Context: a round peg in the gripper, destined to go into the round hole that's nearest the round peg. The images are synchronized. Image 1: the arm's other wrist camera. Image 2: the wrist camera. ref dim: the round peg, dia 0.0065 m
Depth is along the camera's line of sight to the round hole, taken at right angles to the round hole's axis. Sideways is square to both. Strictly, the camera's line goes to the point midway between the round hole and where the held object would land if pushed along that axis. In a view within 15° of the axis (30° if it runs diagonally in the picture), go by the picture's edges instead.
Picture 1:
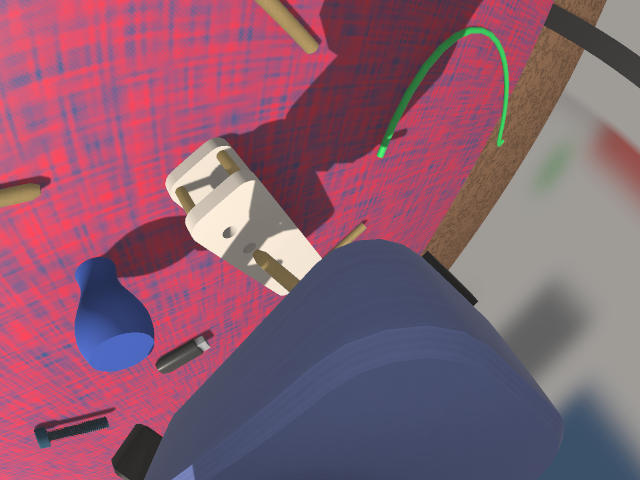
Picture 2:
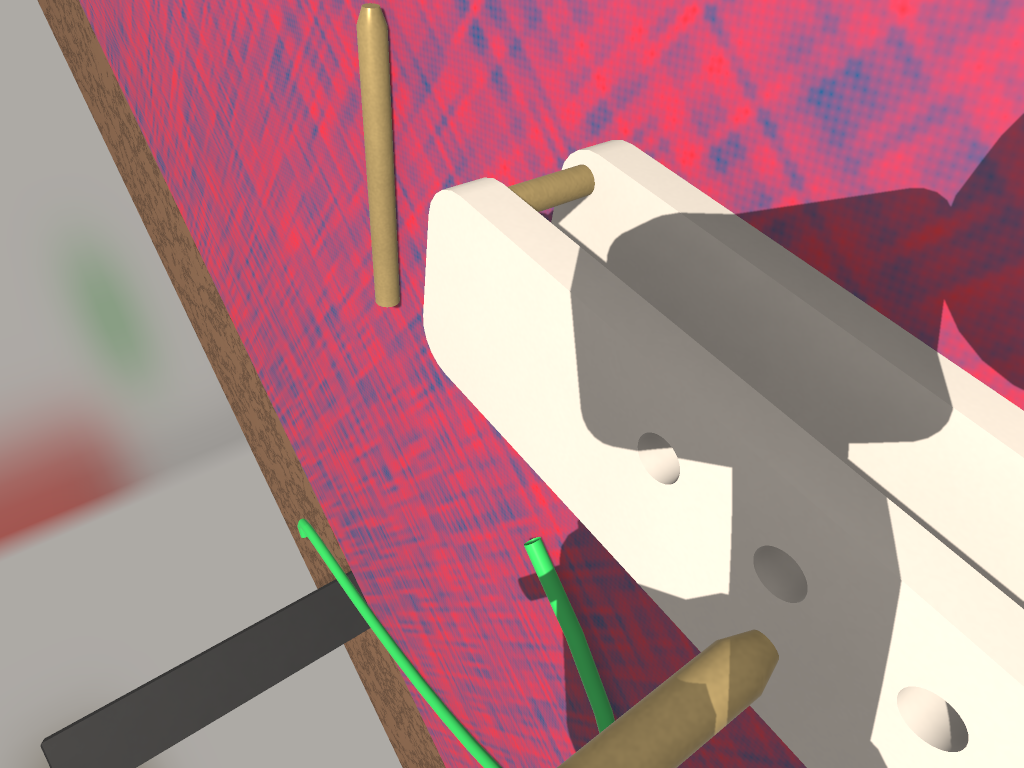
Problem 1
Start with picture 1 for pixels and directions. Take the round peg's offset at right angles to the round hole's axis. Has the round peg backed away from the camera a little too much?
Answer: No
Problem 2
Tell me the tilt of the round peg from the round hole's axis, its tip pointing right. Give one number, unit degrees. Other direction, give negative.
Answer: -12
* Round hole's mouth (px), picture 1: (249, 248)
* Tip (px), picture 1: (255, 253)
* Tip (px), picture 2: (764, 645)
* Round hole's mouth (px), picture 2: (779, 574)
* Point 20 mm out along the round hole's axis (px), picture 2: (649, 677)
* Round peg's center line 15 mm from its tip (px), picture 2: (653, 737)
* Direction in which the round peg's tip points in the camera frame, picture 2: [0.82, -0.47, 0.33]
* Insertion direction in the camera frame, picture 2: [0.79, -0.36, 0.50]
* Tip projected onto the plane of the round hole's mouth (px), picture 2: (804, 611)
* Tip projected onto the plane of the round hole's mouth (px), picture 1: (248, 242)
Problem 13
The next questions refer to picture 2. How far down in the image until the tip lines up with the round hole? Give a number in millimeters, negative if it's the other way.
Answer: -4
